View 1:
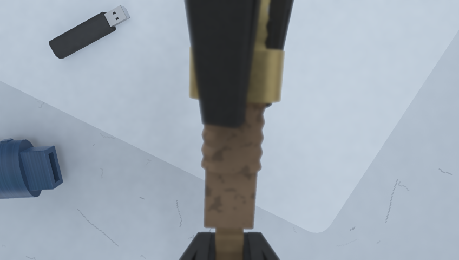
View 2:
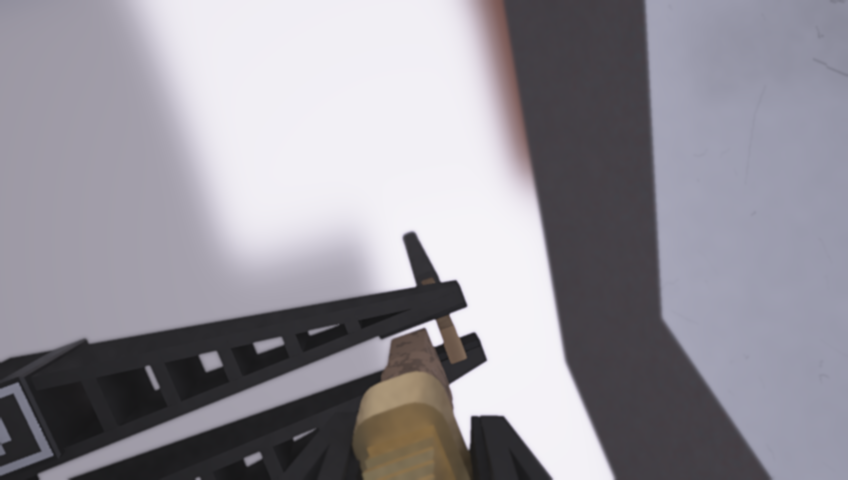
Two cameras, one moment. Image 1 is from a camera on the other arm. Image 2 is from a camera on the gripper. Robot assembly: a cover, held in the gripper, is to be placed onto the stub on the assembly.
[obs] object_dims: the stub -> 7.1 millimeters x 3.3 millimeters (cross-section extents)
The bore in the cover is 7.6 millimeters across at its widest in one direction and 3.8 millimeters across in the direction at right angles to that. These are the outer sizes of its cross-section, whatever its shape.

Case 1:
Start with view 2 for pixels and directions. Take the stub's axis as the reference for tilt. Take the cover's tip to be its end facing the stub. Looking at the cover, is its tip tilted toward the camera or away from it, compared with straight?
toward

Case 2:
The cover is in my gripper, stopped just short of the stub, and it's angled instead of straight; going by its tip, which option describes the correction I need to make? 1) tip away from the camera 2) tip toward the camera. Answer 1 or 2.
1

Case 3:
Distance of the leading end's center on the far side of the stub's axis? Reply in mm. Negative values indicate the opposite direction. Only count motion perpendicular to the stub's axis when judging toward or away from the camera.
0.2

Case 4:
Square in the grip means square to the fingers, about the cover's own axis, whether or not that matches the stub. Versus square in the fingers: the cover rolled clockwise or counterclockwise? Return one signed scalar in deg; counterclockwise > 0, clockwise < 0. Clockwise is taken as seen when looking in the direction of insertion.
22
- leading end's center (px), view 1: [228, 220]
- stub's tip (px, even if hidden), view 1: [229, 212]
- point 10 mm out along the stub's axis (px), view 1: [229, 173]
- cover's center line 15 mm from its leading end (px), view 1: [231, 159]
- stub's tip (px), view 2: [453, 344]
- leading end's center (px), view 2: [418, 358]
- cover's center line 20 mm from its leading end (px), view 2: [416, 406]
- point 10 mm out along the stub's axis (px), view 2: [459, 360]
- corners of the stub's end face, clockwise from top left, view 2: [438, 330], [454, 324], [467, 358], [451, 364]
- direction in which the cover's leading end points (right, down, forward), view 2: [0.00, -0.19, 0.98]
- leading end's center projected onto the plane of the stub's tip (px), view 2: [418, 356]
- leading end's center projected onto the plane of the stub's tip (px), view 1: [228, 224]

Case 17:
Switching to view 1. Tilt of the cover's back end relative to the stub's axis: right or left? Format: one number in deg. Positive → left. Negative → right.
-3
